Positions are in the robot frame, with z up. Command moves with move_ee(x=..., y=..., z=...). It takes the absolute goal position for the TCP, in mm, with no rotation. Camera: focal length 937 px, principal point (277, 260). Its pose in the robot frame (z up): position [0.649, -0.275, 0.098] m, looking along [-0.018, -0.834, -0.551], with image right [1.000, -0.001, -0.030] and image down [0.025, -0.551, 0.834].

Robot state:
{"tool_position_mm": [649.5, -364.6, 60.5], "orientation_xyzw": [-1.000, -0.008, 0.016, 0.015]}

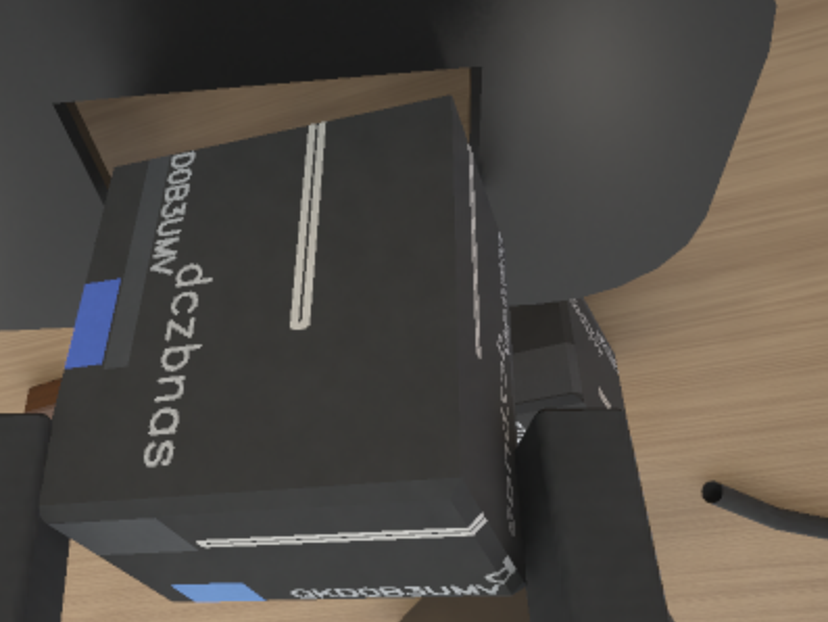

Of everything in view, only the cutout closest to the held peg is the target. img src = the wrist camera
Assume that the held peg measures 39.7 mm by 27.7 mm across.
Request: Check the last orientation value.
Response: [-1.000, -0.008, 0.016, 0.015]
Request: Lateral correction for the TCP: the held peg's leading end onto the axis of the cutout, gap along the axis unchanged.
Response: move_ee(x=645.5, y=-365.4, z=60.5)
